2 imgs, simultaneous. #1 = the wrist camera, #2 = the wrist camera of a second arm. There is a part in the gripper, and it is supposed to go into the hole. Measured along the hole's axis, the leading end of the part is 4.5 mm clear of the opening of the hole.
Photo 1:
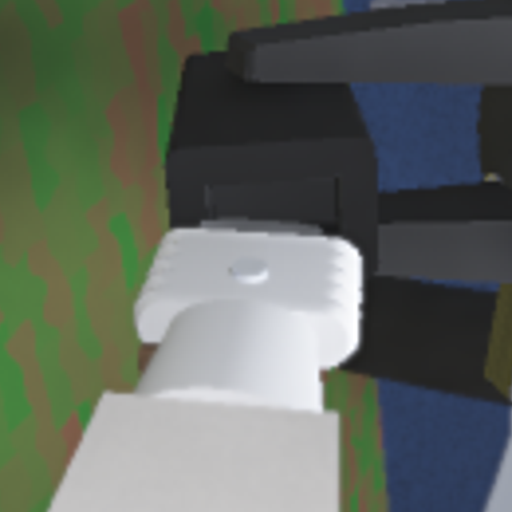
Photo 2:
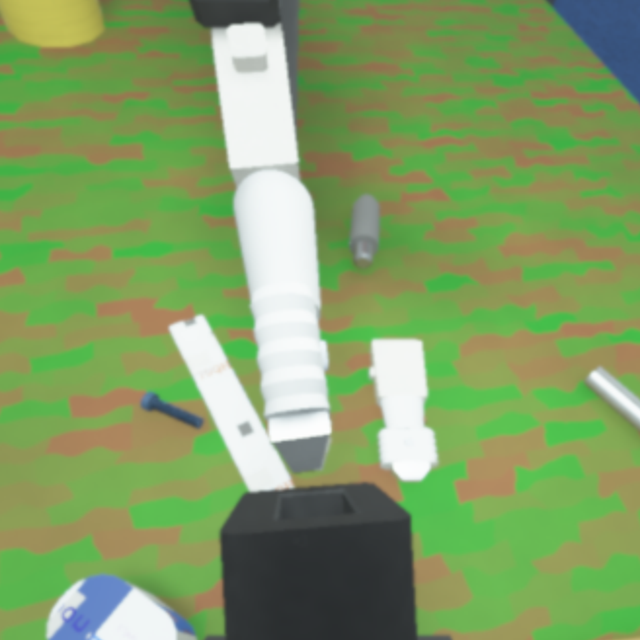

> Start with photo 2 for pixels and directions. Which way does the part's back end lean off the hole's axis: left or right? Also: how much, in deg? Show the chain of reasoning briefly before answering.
Leading end at (308, 471)
50 mm back along its center line: (269, 173)
If it were straight, that would be at (291, 146)
The difference has a component of 24.1 px left
At about 6.3 px/mm, that's 24.1 / 6.3 = 3.8 mm
Its back end leans asin(3.8 / 50) = 4° that way, so its leading end points right
So: Left, 4°
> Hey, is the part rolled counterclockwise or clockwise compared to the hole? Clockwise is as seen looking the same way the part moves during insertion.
Clockwise
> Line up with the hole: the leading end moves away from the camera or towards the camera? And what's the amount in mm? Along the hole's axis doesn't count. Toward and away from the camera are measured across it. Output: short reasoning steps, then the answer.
Photo 2: leading end at (308, 471), hole at (314, 502)
Photo 1: leading end at (264, 232), hole at (275, 215)
Let g be the gap along the axis, d the offset away from photo 2's camera, and s the offset to the right in photo 2
s ≈ -0.7 mm
In photo 2 it looks 4.7 mm out along the axis: 0.98 g + 0.19 d = 4.7
In photo 1 it looks -1.9 mm across the axis (right is positive): -1.0 d + 0.07 s = -1.9
Solving: g = 4.4 mm, d = 1.9 mm
So: Towards, 1.9 mm
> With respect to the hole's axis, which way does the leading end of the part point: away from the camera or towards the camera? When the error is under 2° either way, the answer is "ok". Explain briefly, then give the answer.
Leading end at (308, 471)
50 mm back along its center line: (269, 173)
If it were straight, that would be at (291, 146)
The difference has a component of 23.9 px away from the camera
At about 3.39 px/mm, that's 23.9 / 3.39 = 7.1 mm
Its back end leans asin(7.1 / 50) = 8° that way, so its leading end points towards the camera
So: Towards
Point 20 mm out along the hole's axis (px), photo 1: (282, 279)
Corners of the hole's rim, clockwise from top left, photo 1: (209, 187), (338, 179), (341, 242), (214, 250)
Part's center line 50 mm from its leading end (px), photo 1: (208, 489)
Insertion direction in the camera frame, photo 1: [-0.01, -0.34, 0.94]
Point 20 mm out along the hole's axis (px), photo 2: (307, 369)
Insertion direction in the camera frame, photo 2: [0.05, 1.00, 0.00]
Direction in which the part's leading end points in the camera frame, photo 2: [0.14, 0.98, -0.13]
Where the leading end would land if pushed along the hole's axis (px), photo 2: (309, 500)
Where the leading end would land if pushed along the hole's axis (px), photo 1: (263, 220)
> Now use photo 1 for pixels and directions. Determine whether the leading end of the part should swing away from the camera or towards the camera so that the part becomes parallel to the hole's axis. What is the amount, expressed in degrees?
Away, 4°
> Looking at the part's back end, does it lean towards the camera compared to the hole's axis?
No
